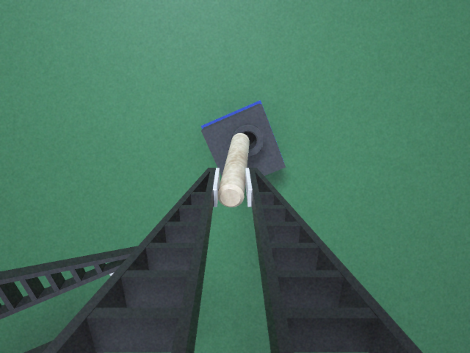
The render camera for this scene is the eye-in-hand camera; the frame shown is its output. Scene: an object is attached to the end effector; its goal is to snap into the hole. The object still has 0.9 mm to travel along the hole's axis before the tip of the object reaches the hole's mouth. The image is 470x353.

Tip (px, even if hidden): (240, 140)
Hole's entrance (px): (247, 141)
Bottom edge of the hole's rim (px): (247, 150)
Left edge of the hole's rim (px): (238, 141)
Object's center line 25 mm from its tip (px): (237, 157)
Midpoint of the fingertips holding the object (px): (232, 175)
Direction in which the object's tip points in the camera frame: [0.09, -0.45, 0.89]
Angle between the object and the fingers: 7°
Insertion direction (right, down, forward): [0.00, -0.29, 0.96]
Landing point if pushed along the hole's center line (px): (240, 140)
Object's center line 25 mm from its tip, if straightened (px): (242, 149)

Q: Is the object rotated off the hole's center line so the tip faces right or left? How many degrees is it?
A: 5° right

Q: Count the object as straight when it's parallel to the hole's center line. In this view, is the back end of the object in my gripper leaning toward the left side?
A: Yes

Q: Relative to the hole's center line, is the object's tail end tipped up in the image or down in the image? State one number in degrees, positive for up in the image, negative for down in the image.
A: -10

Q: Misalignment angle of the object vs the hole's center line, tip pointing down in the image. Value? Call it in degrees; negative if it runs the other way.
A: -10

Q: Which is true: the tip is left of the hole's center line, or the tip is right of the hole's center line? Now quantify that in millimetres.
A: 4.4 mm left

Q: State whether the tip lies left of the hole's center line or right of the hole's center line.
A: Left
